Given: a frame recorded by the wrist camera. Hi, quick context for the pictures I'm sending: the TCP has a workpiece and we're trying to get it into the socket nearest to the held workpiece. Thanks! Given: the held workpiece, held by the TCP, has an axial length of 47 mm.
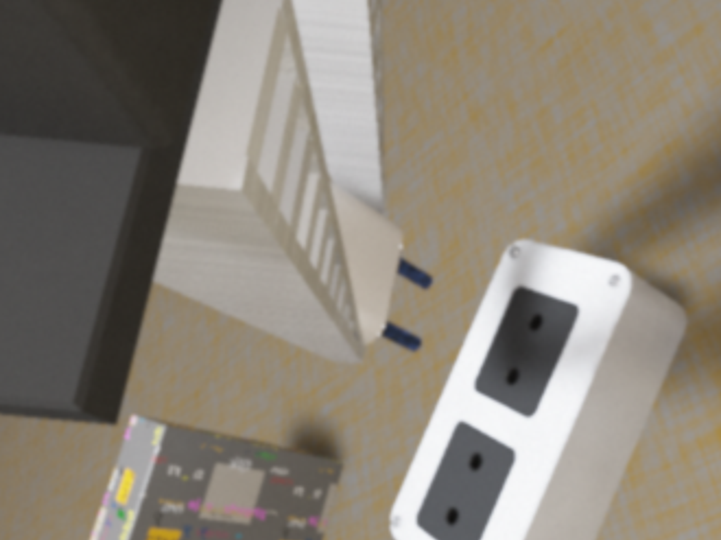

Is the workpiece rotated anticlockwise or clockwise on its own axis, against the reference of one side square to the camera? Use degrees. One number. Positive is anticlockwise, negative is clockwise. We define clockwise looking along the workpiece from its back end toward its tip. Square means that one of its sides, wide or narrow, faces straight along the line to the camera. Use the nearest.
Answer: 28.2
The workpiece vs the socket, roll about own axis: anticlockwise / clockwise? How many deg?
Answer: anticlockwise, 24.4°
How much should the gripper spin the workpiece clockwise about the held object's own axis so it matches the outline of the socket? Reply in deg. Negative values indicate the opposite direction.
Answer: 24.4
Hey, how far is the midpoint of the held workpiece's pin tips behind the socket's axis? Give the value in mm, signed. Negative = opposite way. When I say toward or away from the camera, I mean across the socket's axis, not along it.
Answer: 1.8
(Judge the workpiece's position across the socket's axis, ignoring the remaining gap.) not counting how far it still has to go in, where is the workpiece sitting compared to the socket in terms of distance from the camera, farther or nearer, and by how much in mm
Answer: farther, 1.8 mm
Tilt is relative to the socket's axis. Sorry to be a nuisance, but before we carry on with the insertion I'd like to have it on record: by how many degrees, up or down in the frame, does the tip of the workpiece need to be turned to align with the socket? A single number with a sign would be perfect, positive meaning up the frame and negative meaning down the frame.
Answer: +4.4°
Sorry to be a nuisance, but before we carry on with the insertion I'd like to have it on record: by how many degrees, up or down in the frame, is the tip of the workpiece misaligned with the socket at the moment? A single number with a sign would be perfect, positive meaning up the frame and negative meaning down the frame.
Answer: -4.4°
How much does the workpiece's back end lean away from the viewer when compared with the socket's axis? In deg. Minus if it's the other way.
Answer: 0.0
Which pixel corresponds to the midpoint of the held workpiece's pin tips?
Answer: [422, 313]
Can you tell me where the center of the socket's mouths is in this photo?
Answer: [523, 349]
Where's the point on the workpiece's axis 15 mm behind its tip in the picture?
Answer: [384, 291]
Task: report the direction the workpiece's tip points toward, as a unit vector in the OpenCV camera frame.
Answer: [0.60, 0.35, 0.72]
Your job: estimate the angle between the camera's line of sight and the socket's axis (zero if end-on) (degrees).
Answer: 42.9°
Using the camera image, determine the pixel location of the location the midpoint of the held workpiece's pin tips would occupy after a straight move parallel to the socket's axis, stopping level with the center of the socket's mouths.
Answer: [517, 354]
